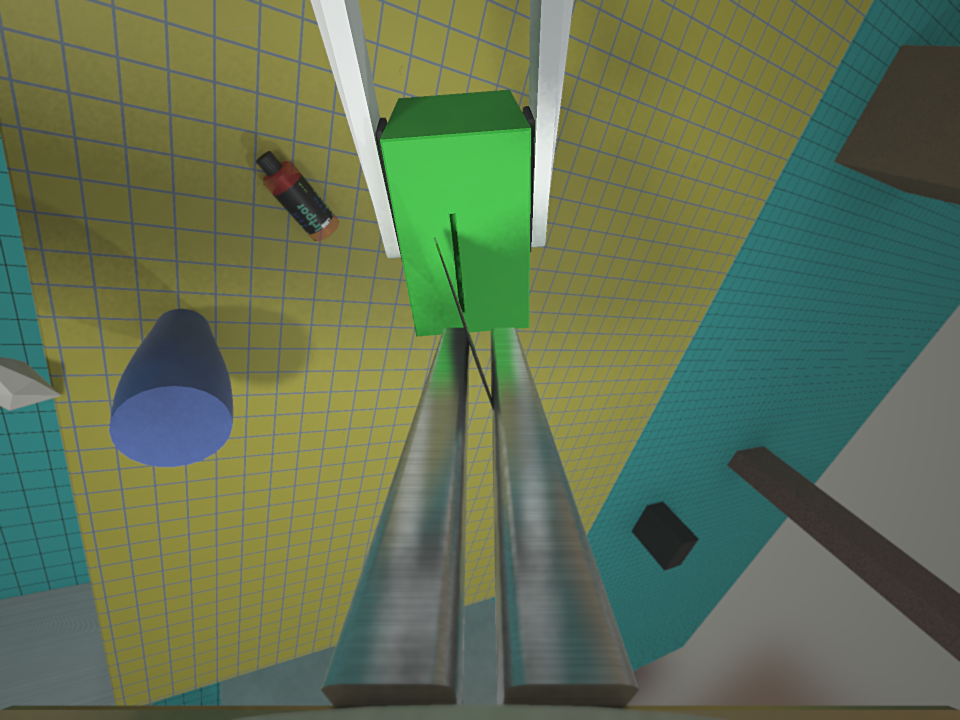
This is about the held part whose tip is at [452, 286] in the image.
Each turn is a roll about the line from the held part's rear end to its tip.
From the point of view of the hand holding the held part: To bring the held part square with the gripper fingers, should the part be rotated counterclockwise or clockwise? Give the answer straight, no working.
Clockwise
